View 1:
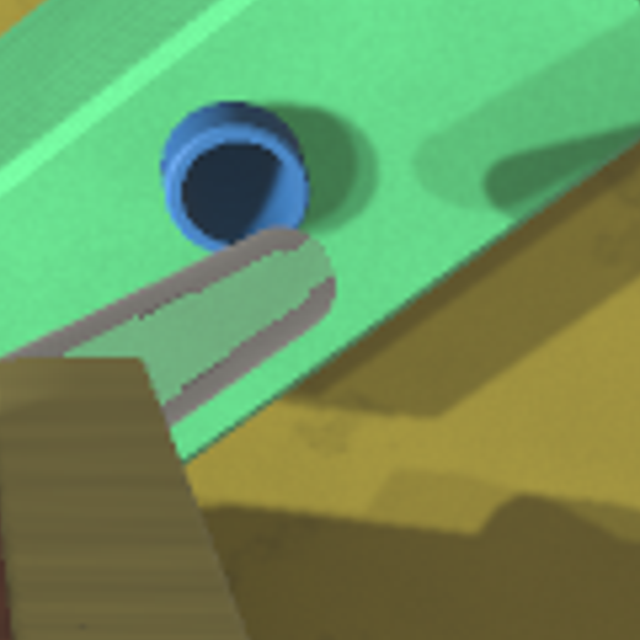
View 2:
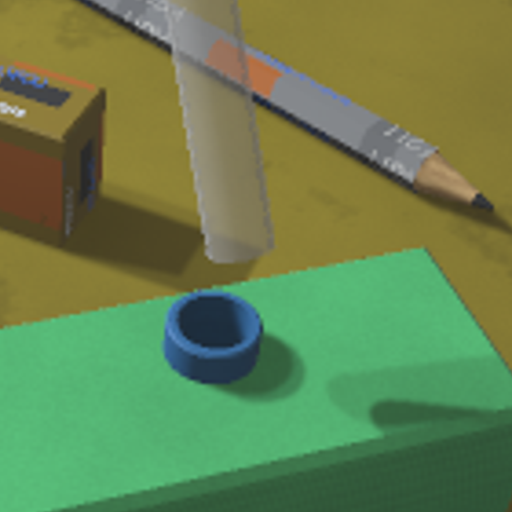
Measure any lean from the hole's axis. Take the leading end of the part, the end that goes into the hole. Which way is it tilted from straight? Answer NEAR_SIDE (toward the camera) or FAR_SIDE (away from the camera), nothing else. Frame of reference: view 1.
FAR_SIDE

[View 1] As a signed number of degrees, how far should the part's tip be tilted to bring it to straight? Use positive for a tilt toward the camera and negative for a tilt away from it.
+24°

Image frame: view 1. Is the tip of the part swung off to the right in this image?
Yes.

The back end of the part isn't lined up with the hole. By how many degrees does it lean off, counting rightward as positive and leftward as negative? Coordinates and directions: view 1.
-17°

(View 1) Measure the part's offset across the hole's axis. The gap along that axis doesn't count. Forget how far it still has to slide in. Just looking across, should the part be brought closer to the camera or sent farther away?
closer

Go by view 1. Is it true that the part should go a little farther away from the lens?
No

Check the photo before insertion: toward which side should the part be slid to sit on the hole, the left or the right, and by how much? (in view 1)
The left, 2.2 mm

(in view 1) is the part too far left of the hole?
no

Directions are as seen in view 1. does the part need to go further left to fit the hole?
yes
